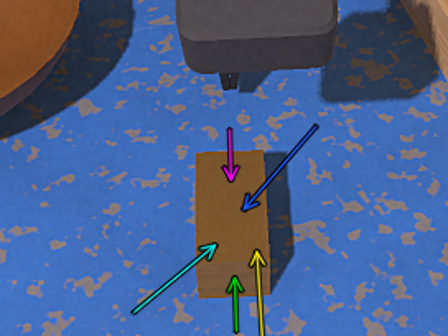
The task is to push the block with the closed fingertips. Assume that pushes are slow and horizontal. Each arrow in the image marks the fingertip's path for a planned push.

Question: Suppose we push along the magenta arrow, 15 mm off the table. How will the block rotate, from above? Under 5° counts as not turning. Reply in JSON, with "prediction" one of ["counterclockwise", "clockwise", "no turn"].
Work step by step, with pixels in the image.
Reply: The push goes from (229, 129) to (231, 180).
In the image, it goes mostly down.
The center of mass is at (232, 222). Projected to the push's height, it's at (231, 213).
The push's line passes through the center of mass.
Pushing down, through the center of mass, slides it with almost no turn.
Answer: {"prediction": "no turn"}
